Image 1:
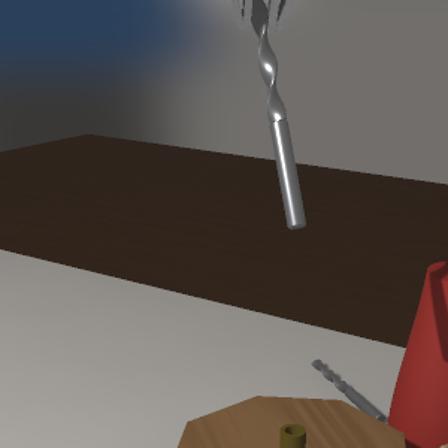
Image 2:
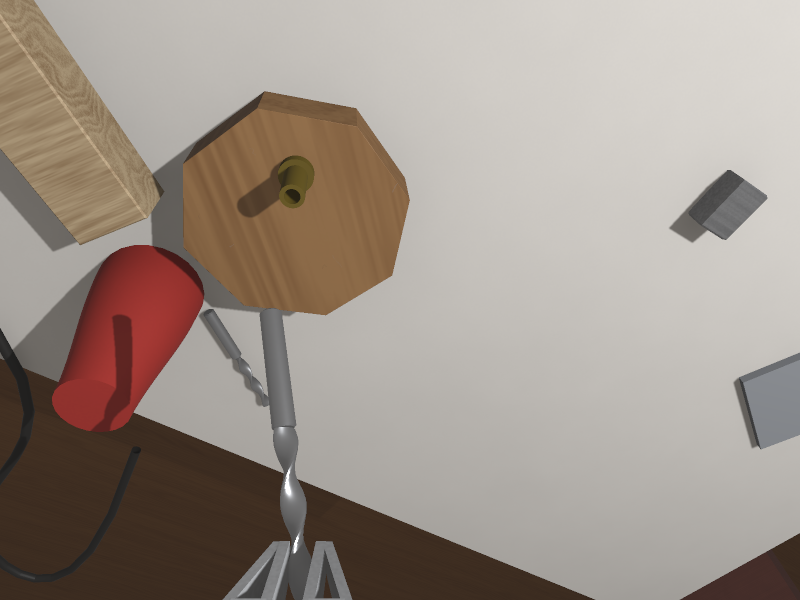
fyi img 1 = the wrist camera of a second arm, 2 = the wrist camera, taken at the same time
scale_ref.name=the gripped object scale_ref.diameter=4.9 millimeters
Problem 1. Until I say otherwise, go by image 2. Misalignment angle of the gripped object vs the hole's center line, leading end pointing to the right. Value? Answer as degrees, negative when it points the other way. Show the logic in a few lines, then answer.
Leading end at (270, 312)
50 mm back along its center line: (298, 549)
If it were straight, that would be at (234, 505)
The difference has a component of 76.9 px to the right
At about 6.07 px/mm, that's 76.9 / 6.07 = 12.7 mm
Its back end leans asin(12.7 / 50) = 15° that way, so its leading end points to the left
So: -15

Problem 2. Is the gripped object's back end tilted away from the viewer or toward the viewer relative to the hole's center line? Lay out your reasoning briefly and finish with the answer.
If it were straight, the gripped object would be seen about 37° from end-on
It's seen about 61° from end-on
Its back end leans 61 - 37 = 24° away from the viewer, so its leading end points toward the viewer
So: away
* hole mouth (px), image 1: (293, 430)
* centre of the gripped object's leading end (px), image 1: (297, 227)
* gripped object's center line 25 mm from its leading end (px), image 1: (279, 130)
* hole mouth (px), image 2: (292, 196)
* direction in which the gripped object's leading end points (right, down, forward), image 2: [-0.21, -0.85, 0.48]
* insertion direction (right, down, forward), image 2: [-0.08, -0.57, 0.82]
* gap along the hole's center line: 61.8 mm
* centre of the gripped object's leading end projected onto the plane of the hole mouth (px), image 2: (292, 196)
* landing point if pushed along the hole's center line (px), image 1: (292, 430)

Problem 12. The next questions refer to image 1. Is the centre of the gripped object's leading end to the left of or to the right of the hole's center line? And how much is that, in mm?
0.0 mm
